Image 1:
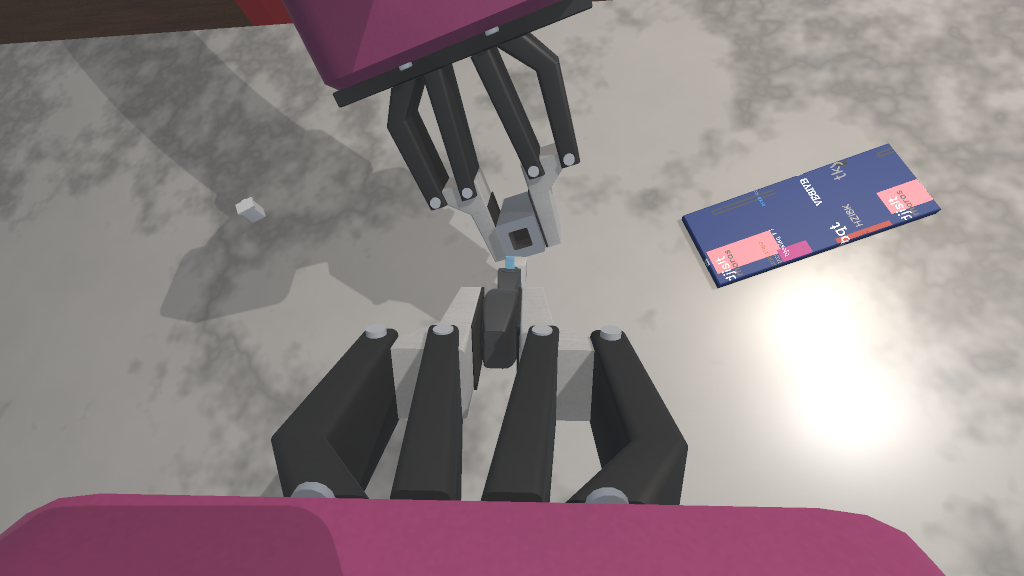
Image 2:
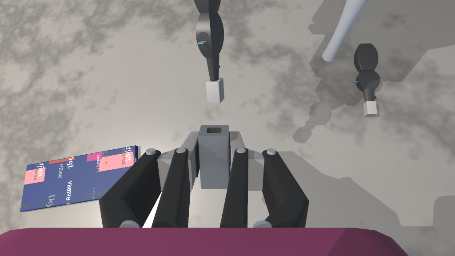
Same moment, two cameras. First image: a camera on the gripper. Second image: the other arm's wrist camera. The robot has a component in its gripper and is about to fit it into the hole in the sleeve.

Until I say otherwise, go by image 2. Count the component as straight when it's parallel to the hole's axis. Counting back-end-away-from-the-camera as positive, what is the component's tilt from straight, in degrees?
-9 degrees
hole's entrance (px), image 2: [214, 130]
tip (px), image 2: [216, 100]
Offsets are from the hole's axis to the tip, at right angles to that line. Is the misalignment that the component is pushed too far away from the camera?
Yes
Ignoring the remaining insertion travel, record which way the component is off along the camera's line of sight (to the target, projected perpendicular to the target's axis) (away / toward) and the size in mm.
Away, 3.9 mm
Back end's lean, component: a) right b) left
b
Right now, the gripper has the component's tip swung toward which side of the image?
Right
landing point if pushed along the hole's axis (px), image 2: [216, 127]
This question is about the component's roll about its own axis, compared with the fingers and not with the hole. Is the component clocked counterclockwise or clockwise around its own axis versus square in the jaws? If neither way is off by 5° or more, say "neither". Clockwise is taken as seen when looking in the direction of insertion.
neither
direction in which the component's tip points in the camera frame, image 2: [0.05, 0.85, 0.52]
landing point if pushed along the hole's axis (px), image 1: [520, 247]
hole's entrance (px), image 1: [520, 239]
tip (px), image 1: [517, 265]
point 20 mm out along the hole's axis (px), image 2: [213, 97]
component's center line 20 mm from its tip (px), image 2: [213, 66]
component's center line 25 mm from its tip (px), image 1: [512, 285]
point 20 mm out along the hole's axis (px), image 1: [517, 259]
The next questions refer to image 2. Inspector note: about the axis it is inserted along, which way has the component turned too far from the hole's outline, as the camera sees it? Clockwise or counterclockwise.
clockwise
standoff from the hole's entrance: 17.5 mm
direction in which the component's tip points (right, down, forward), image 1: [0.09, -0.34, 0.93]
